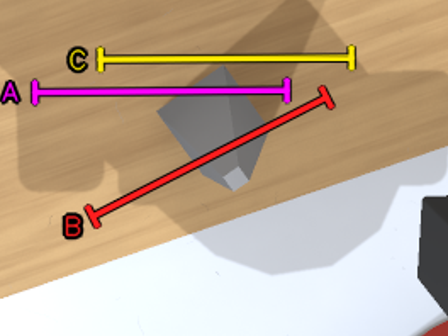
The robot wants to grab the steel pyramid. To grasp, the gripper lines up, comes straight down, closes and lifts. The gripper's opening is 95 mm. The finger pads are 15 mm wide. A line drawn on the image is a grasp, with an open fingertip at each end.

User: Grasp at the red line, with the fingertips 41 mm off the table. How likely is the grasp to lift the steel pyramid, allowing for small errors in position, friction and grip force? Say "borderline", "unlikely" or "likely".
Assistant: likely
